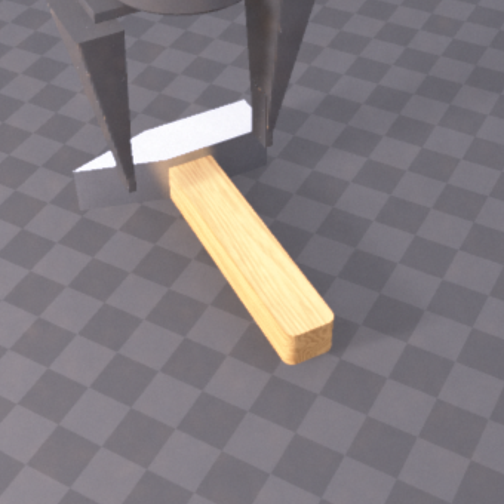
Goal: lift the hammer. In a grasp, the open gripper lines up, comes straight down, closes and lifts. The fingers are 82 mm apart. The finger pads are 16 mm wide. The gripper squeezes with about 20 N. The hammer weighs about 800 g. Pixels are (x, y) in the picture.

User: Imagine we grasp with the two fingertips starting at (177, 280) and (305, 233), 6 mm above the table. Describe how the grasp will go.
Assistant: It swings in the fingers, since they grip too far from its center of mass.
